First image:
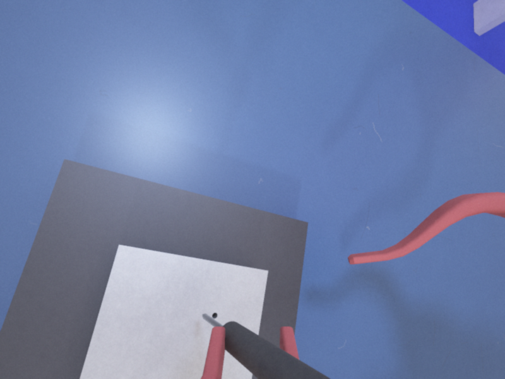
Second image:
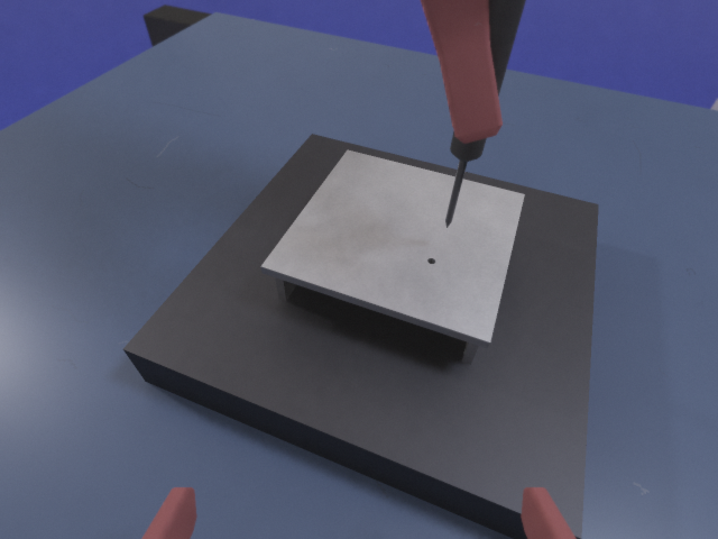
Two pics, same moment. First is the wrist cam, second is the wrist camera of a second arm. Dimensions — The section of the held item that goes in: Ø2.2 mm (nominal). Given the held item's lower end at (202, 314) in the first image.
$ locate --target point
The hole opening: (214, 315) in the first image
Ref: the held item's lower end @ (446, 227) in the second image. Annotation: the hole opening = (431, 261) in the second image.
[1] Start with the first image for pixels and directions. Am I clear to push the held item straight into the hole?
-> No. Swing the held item's back end 4 degrees to the left, pivoting on its leading end. Move the held item 8 mm to the right and 3 mm toward the bottom of the picture. Then push it straight in.

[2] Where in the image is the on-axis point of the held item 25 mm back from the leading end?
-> (225, 331)

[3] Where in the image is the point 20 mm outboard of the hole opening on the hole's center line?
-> (229, 328)

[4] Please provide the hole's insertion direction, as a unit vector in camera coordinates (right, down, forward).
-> [-0.40, 0.17, 0.90]

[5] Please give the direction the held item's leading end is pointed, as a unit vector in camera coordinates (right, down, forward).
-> [-0.46, 0.16, 0.87]

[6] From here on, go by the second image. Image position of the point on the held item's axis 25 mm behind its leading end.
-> (462, 163)

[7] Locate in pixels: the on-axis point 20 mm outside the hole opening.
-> (442, 213)

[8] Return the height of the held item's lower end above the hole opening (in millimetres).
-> 8

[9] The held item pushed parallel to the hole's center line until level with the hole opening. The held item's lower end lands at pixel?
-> (442, 245)

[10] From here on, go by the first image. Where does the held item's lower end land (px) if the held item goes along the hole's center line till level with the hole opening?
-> (198, 310)
